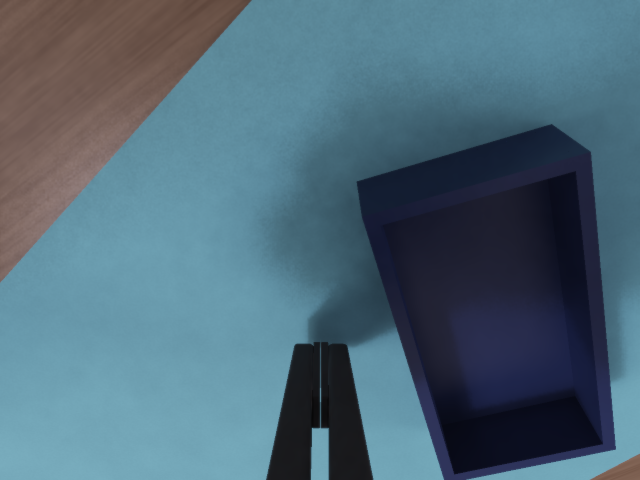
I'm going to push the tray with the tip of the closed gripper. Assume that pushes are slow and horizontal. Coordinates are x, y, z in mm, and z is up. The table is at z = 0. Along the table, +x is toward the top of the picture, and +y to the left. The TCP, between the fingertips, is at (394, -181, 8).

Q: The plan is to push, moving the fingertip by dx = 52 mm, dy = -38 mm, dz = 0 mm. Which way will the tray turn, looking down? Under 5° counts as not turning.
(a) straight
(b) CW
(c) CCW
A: b

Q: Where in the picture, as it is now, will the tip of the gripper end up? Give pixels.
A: (448, 219)
